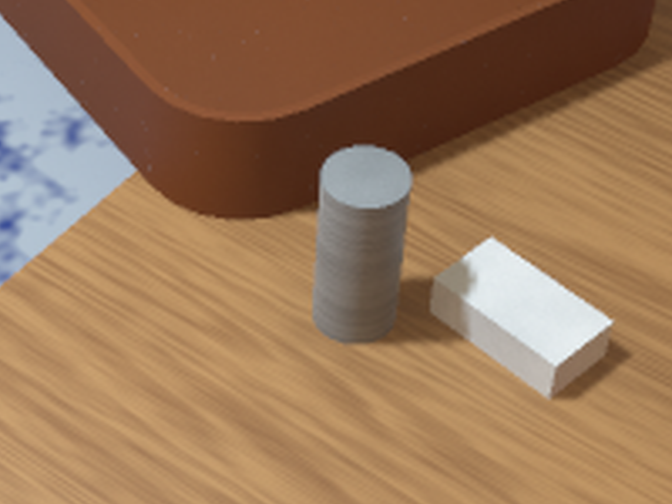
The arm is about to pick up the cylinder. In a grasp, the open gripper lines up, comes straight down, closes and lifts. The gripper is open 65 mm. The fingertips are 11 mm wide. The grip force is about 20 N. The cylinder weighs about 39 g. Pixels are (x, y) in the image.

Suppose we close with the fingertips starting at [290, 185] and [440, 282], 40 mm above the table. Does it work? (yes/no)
yes
